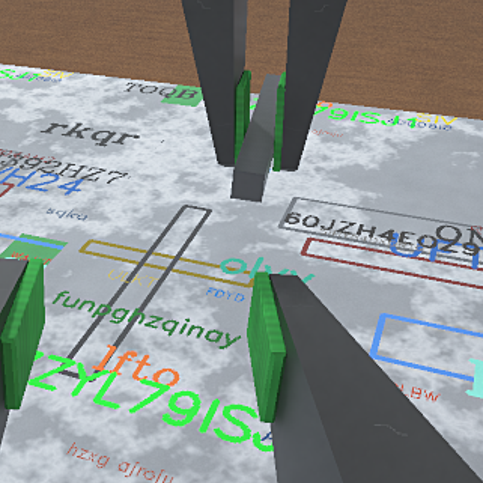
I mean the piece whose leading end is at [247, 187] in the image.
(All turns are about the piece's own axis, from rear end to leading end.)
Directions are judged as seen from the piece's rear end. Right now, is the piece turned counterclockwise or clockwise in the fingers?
counterclockwise
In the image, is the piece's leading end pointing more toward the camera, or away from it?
toward
